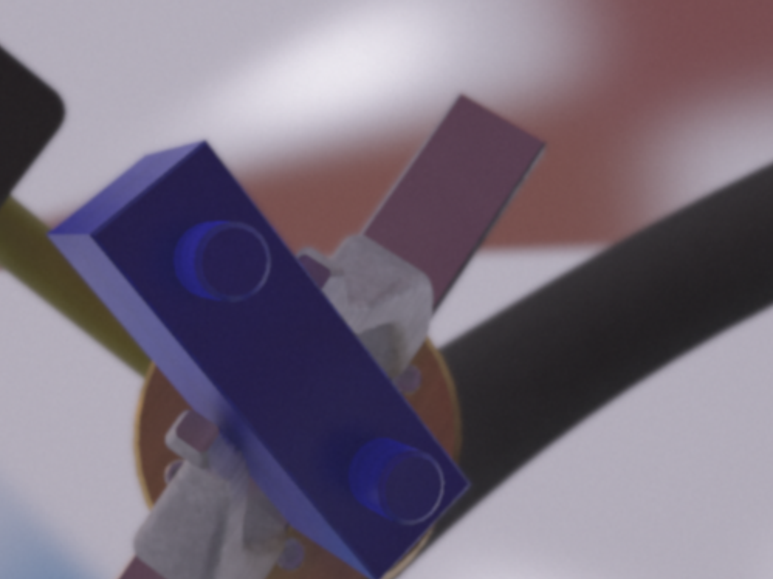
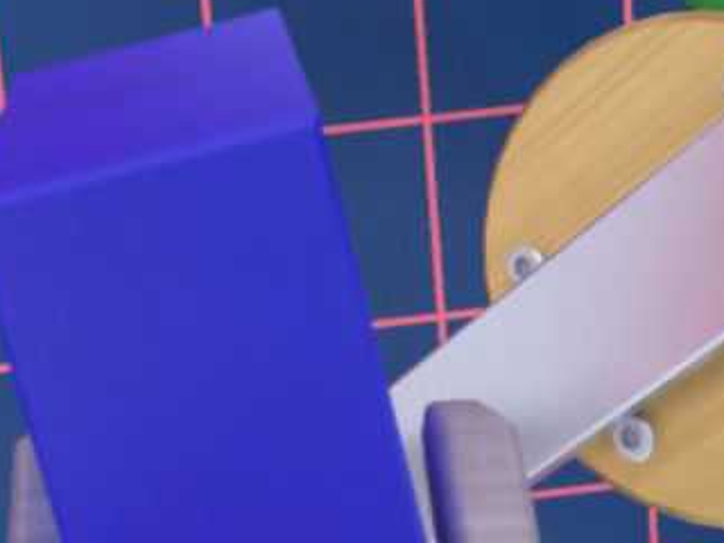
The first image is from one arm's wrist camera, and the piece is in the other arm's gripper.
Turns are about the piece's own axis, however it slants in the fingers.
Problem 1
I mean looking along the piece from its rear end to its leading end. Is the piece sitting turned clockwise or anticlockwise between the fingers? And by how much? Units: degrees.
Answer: 13° anticlockwise

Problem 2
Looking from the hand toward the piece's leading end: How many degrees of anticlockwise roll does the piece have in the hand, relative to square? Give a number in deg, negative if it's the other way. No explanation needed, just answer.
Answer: 13

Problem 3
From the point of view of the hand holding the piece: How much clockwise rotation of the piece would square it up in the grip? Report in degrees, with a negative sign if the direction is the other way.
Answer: 13
